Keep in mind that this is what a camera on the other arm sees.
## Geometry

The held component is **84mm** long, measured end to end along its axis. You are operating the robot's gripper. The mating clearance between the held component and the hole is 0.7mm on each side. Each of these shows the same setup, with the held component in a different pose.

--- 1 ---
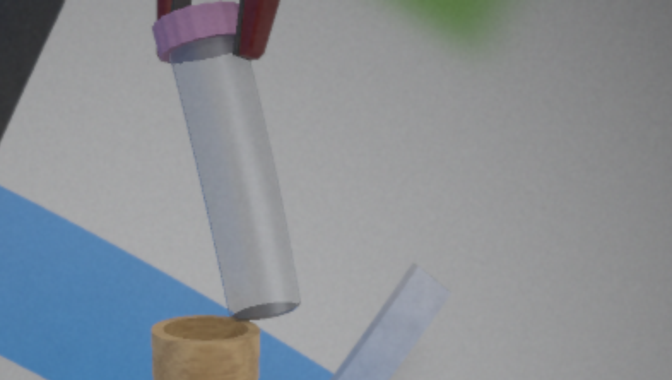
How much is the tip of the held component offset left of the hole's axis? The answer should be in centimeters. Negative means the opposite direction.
-1.62
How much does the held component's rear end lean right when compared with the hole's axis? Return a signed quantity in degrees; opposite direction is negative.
-11.8
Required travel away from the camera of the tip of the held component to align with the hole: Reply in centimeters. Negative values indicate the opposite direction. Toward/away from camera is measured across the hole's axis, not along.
-1.26

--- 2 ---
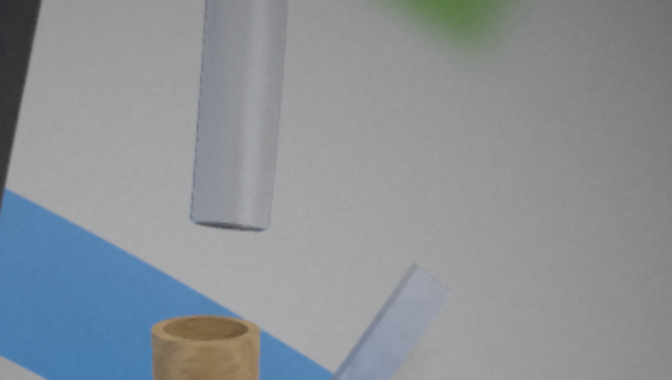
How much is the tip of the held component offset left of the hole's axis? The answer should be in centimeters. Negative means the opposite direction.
-0.62
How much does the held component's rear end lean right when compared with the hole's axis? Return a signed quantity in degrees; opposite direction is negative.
5.3
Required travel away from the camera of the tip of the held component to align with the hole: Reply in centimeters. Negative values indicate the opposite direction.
-0.53
